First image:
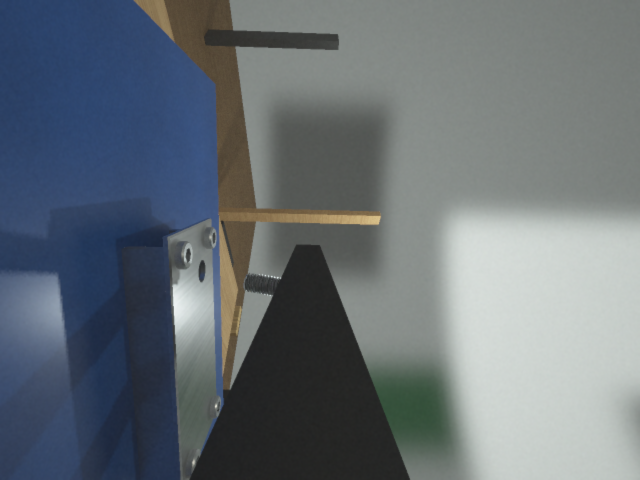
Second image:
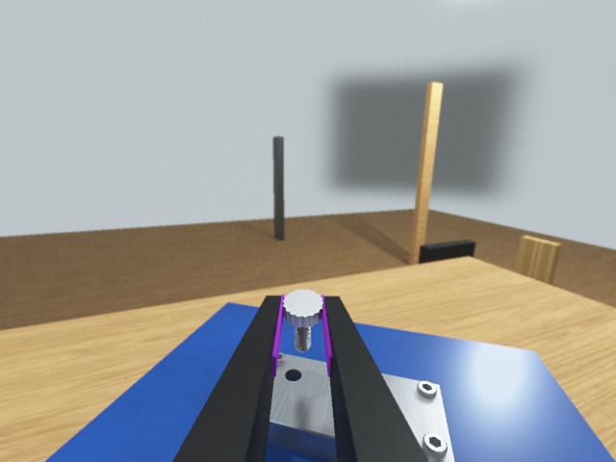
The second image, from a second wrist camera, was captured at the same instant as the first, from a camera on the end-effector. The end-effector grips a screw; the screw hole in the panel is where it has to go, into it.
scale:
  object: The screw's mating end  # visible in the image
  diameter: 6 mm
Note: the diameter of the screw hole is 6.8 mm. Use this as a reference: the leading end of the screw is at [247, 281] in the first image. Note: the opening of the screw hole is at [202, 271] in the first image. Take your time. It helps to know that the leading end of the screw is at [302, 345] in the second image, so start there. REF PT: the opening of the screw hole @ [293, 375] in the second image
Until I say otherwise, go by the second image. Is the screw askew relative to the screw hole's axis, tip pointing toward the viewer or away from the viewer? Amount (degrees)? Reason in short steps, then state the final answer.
If it were straight, the screw would be seen about 55° from end-on
It's seen about 40° from end-on
Its back end leans 55 - 40 = 15° toward the viewer, so its tip points away from the viewer
So: 15° away
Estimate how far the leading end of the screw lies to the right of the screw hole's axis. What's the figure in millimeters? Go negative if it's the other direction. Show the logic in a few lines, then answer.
Tip at [302, 345], screw hole at [293, 375]
Gap along the axis ≈ 13.3 mm
Pushed straight in, it lands at [302, 374]
Its miss has a component of 9.0 px to the right
Scale that way ≈ 2.49 px/mm
Offset = 9.0 / 2.49 = 3.6 mm
So: +3.6
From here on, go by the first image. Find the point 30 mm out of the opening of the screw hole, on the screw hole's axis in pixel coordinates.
[302, 273]
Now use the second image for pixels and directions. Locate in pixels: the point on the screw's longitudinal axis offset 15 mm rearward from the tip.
[303, 317]
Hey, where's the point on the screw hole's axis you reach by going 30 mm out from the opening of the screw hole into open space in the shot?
[293, 307]
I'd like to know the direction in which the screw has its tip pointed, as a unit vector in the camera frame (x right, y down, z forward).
[-0.02, 0.88, 0.47]
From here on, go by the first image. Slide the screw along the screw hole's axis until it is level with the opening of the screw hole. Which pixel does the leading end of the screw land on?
[203, 280]
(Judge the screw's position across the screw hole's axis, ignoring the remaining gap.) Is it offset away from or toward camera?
Away
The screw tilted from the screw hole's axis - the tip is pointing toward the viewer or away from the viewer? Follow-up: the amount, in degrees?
12° away
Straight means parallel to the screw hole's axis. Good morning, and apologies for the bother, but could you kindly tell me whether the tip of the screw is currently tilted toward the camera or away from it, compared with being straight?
Away
